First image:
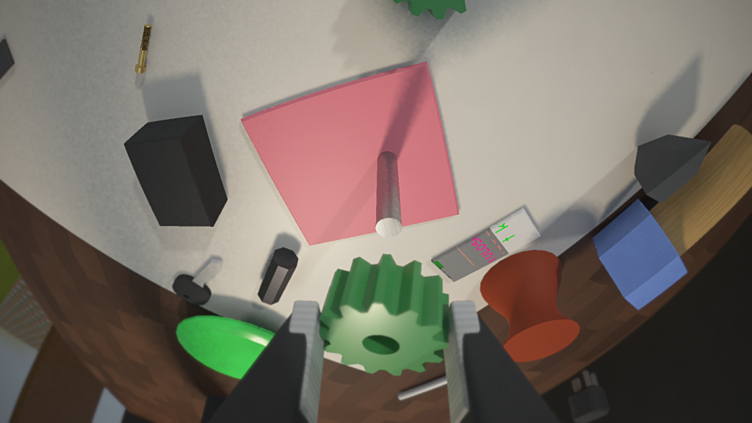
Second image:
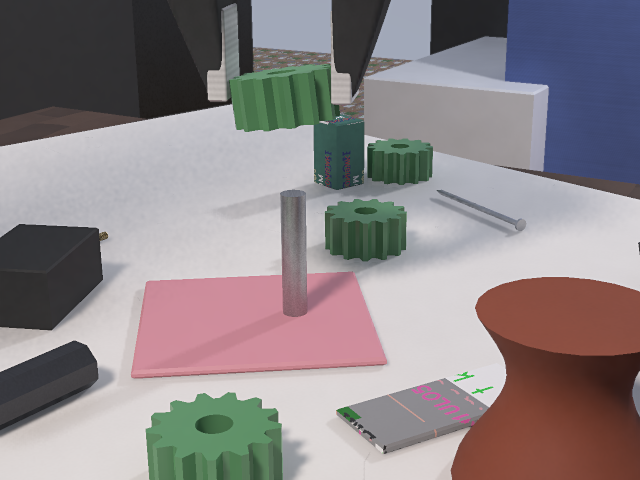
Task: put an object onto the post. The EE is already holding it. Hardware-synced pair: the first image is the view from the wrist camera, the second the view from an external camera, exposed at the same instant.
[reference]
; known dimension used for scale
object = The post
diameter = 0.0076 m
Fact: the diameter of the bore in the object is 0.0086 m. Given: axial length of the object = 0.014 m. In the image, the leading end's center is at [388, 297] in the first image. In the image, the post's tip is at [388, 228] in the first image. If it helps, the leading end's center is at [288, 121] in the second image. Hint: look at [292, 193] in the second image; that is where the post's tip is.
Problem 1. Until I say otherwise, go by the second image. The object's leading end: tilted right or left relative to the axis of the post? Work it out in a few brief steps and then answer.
Leading end at [288, 121]
10 mm back along its center line: [283, 86]
If it were straight, that would be at [287, 86]
The difference has a component of 4.1 px left
At about 3.53 px/mm, that's 4.1 / 3.53 = 1.2 mm
Its rear end leans asin(1.2 / 10) = 7° that way, so its leading end points right
So: Right
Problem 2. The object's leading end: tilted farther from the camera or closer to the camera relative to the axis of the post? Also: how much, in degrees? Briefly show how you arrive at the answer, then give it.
If it were straight, the object would be seen about 77° from end-on
It's seen about 82° from end-on
Its rear end leans 82 - 77 = 5° farther from the camera, so its leading end points closer to the camera
So: Closer, 5°
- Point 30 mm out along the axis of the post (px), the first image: [390, 315]
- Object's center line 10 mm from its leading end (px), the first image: [383, 330]
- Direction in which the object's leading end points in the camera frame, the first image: [0.14, -0.58, 0.80]
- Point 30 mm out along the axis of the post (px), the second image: [291, 93]
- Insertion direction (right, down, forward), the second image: [0.01, 0.94, 0.33]
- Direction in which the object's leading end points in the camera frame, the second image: [0.13, 0.96, 0.25]
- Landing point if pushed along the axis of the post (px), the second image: [289, 196]
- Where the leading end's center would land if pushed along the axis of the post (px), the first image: [387, 236]
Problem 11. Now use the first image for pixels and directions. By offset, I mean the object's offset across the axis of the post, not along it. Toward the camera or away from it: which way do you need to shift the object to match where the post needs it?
Toward
